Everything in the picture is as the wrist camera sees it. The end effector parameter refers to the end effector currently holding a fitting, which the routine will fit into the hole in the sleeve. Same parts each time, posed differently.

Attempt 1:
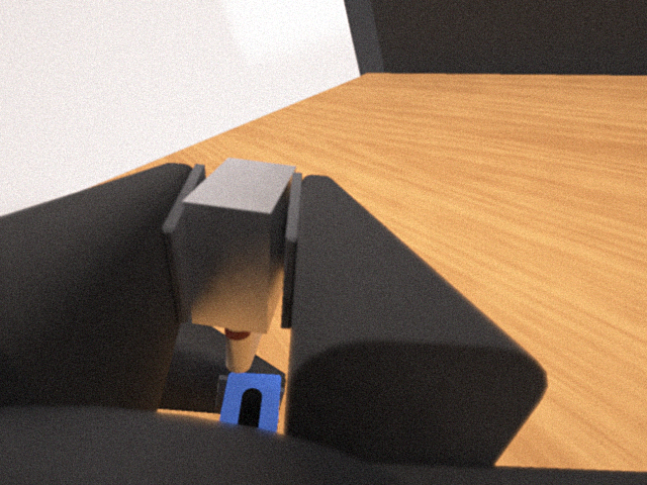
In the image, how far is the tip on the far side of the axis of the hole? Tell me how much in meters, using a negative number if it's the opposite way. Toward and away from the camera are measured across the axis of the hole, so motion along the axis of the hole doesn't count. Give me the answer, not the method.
-0.0029

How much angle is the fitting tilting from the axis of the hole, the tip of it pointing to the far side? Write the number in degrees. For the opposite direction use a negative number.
-7

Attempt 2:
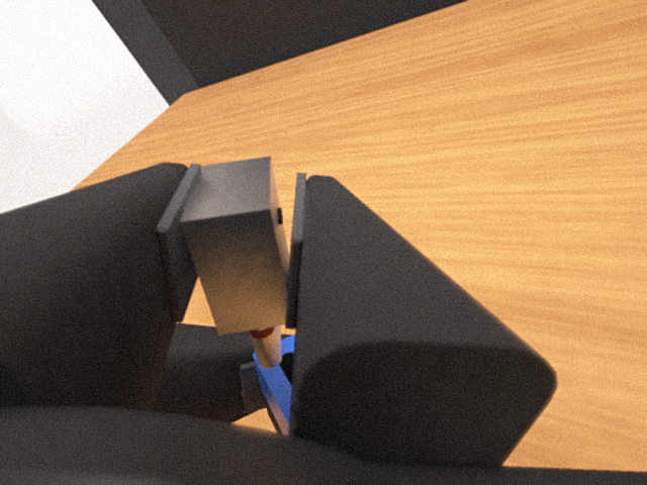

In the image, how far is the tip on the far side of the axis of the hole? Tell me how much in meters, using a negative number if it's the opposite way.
-0.0024

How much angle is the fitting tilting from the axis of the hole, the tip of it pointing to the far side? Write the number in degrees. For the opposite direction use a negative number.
-2

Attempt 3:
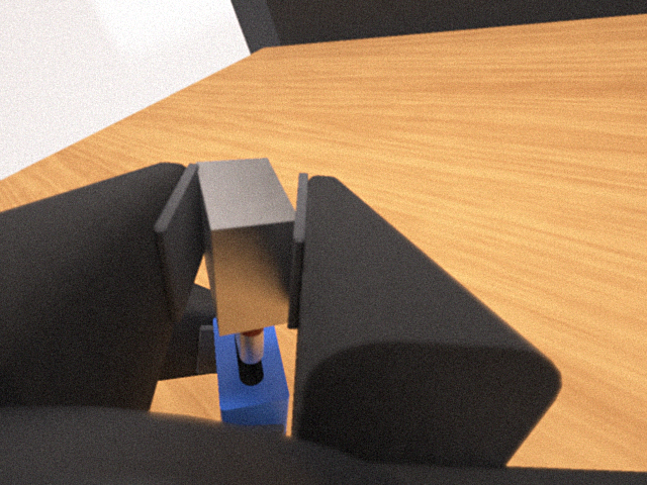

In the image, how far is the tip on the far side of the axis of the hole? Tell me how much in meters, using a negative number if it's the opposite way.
-0.0021

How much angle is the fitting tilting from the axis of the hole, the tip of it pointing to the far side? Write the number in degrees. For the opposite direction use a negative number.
0

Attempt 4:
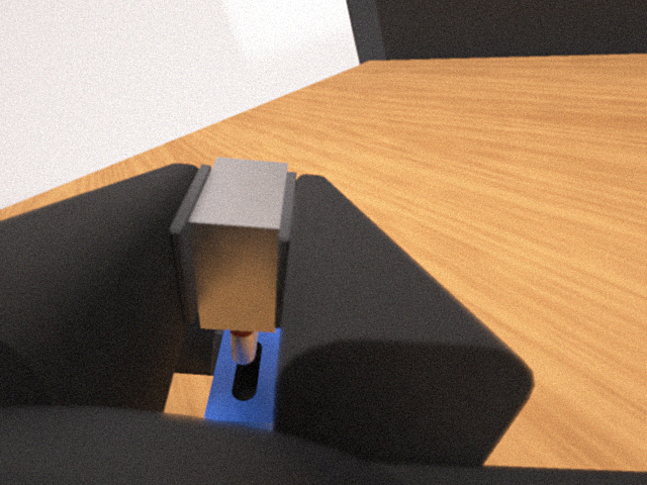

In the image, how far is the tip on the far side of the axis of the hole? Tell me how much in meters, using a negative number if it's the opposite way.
0.0000

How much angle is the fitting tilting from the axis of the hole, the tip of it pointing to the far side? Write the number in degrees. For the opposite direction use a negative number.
0

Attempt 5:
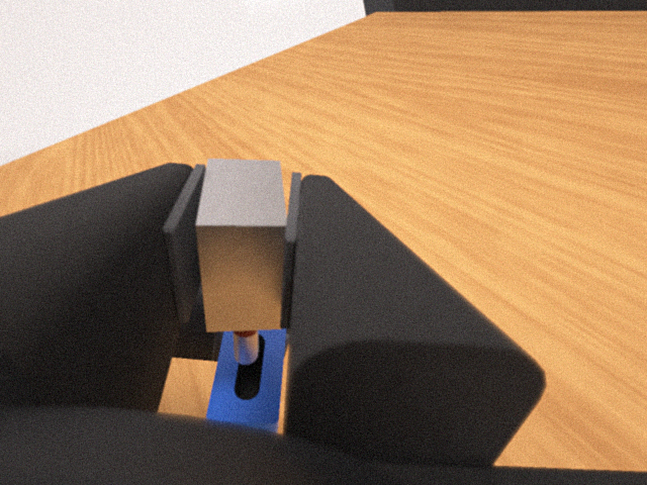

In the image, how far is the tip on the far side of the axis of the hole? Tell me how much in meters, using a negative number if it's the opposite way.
0.0022

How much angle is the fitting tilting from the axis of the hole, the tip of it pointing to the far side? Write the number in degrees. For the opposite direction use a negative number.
-6

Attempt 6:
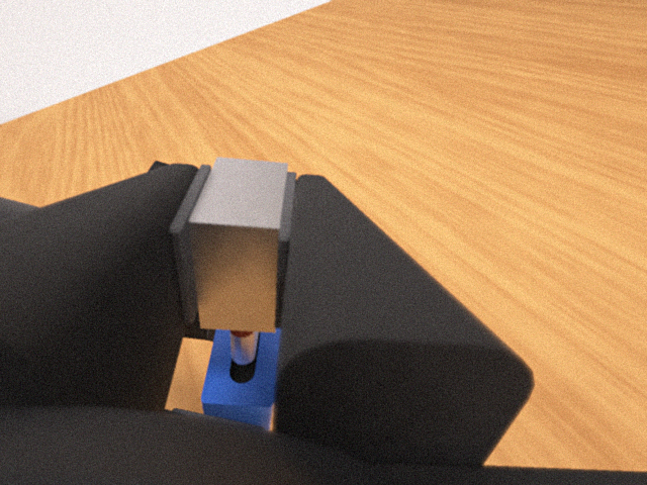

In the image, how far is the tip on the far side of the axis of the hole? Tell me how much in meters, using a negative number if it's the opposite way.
0.0001

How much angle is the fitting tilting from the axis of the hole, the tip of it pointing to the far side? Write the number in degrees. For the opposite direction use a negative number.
-9

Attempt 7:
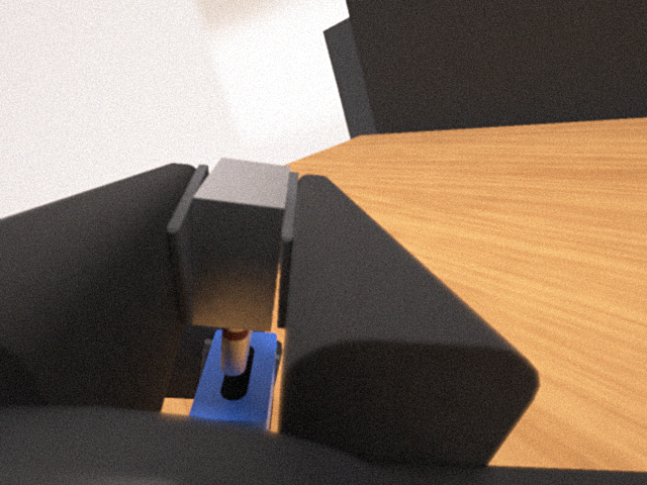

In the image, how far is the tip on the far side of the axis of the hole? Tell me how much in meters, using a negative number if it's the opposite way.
-0.0017

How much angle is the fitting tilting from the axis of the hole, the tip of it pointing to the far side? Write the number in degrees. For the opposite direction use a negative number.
0

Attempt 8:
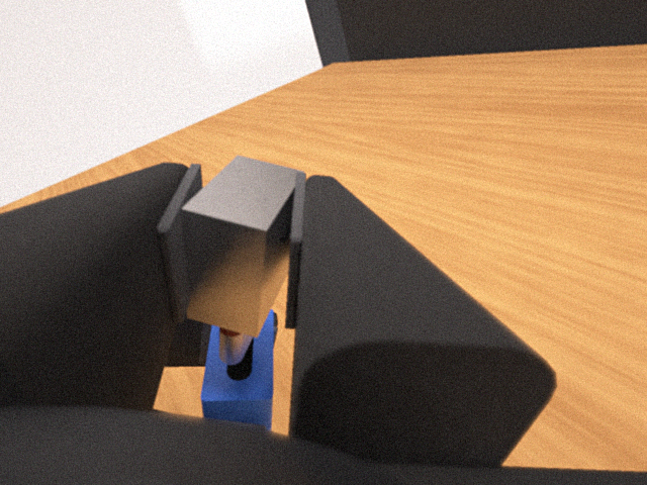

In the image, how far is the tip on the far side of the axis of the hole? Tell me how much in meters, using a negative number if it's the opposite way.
-0.0026
